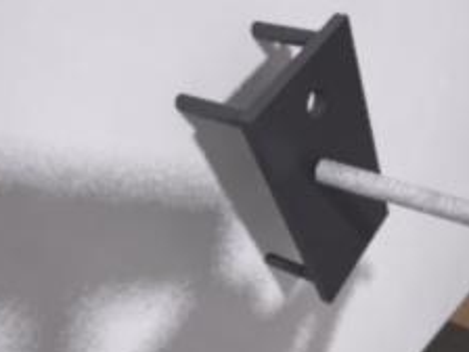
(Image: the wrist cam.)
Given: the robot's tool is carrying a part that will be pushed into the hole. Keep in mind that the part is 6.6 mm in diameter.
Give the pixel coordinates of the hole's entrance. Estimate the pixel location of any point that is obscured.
x=317, y=104
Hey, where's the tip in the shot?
x=320, y=170
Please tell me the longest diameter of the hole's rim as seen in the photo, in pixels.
31 px
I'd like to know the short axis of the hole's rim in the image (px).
16 px
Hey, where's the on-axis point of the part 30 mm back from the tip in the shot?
x=421, y=199
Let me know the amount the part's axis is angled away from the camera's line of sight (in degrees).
68°
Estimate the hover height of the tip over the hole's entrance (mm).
2.7 mm
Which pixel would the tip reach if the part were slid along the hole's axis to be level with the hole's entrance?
x=313, y=168
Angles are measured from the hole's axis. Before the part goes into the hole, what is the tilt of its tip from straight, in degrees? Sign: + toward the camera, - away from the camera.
+10°
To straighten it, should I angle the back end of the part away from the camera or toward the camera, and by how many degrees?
Toward the camera, 10 degrees
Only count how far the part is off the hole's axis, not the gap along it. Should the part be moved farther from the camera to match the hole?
No
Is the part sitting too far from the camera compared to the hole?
Yes
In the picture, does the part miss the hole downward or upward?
It misses downward in the picture.
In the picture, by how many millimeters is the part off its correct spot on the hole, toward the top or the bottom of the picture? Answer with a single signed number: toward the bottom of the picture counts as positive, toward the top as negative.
+17.0 mm
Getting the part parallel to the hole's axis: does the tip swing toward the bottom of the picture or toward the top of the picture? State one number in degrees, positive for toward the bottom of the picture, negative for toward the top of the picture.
1
